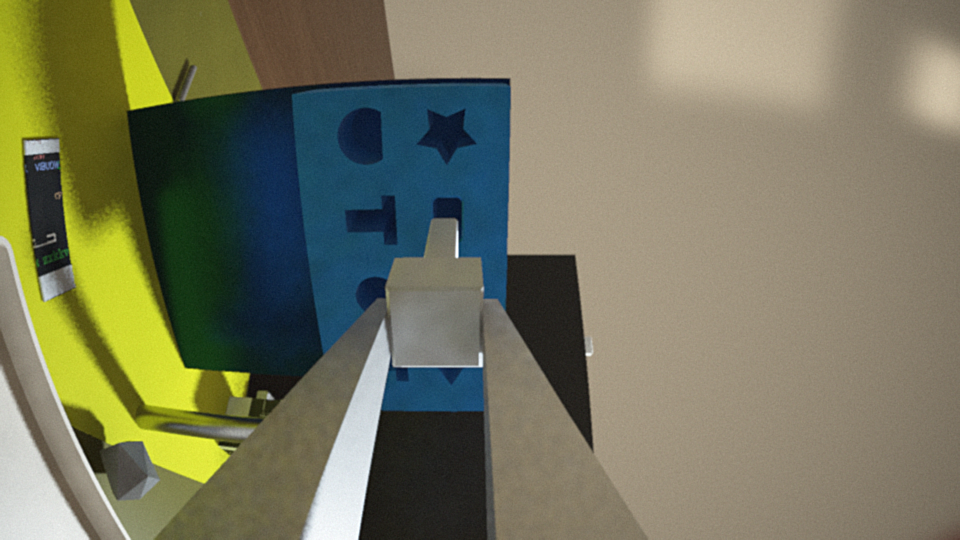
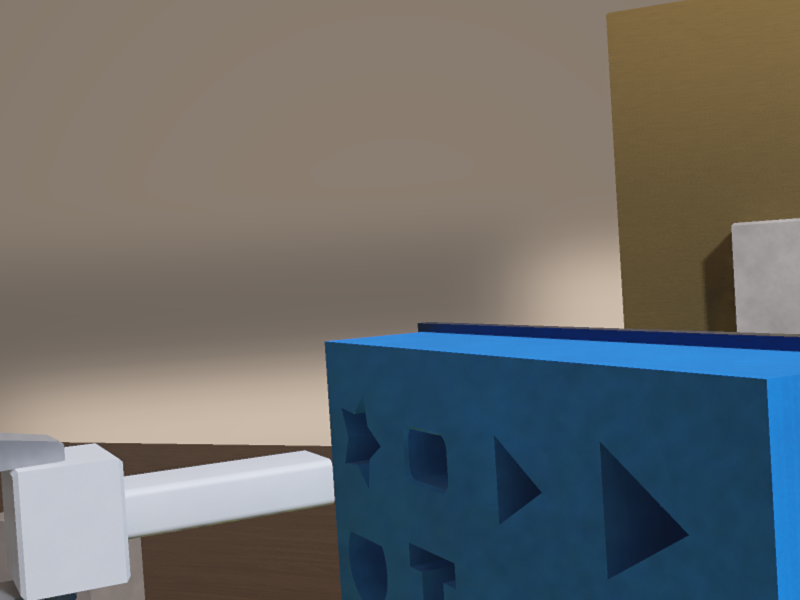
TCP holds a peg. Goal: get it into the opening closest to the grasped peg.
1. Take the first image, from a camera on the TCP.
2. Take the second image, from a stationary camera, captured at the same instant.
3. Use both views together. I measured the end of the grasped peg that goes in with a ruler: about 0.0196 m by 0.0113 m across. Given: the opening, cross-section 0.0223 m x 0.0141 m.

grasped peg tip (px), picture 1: (444, 240)
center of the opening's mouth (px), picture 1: (447, 219)
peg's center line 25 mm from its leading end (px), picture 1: (442, 263)
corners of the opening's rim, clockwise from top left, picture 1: (432, 198), (462, 197), (462, 241), (433, 241)
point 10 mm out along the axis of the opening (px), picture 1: (446, 226)
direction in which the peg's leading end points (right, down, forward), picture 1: [-0.01, -0.41, 0.91]
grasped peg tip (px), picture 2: (318, 476)
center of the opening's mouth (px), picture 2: (424, 459)
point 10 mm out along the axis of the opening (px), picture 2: (391, 464)
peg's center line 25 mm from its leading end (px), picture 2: (223, 491)
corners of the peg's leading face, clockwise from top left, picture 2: (302, 449), (331, 459), (334, 505), (305, 492)
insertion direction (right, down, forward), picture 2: [0.89, -0.07, 0.45]
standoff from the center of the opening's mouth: 30.5 mm
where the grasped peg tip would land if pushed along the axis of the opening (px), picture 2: (423, 459)
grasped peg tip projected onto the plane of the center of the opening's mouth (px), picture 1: (447, 218)

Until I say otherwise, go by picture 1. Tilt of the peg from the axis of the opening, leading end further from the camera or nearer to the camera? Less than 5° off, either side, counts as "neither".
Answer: neither

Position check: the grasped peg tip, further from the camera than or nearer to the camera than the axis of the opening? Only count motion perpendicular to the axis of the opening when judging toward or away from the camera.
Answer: nearer

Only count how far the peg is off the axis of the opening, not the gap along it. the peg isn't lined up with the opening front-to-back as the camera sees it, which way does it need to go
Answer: back, away from the camera
